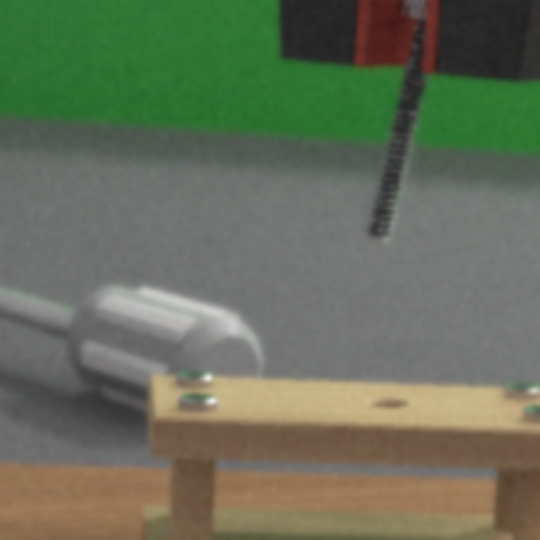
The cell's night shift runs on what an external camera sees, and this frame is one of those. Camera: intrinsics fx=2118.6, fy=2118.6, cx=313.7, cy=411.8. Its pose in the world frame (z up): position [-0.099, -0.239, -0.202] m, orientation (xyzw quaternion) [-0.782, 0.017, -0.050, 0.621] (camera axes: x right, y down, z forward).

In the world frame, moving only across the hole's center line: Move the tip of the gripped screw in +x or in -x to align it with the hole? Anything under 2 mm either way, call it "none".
+x

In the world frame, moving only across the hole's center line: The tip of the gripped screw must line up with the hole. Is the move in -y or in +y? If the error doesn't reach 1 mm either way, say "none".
+y

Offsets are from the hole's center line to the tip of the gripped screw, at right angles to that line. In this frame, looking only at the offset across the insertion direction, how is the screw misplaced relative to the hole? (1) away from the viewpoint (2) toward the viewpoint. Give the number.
2

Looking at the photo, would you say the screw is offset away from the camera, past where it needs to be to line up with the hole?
No

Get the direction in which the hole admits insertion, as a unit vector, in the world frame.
[0.00, 0.00, -1.00]

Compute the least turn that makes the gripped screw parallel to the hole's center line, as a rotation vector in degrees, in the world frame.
[-7, -9, 0]
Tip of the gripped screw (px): x=377, y=238
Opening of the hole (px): x=386, y=402
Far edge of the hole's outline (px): x=386, y=398
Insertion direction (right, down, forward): [-0.06, 0.97, 0.22]
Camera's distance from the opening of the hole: 26.2 cm
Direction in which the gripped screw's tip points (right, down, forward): [-0.22, 0.92, 0.32]
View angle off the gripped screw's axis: 76°
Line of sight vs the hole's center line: 77°
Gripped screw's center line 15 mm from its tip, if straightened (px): x=386, y=101
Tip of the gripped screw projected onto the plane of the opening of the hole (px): x=364, y=447
